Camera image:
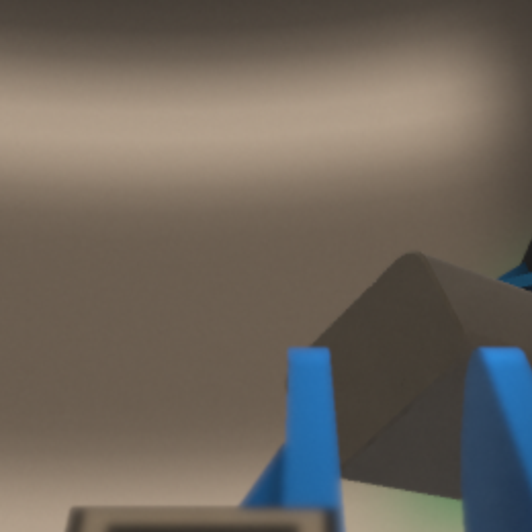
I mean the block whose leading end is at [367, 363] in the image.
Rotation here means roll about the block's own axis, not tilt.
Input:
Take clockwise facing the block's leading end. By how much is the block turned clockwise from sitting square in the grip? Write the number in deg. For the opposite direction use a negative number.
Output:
-6

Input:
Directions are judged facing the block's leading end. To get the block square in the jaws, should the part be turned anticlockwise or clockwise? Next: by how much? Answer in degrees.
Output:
6° clockwise

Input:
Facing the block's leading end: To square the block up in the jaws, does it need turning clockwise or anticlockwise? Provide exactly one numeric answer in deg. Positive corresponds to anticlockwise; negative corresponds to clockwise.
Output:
-6

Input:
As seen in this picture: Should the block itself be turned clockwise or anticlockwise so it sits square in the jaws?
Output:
clockwise
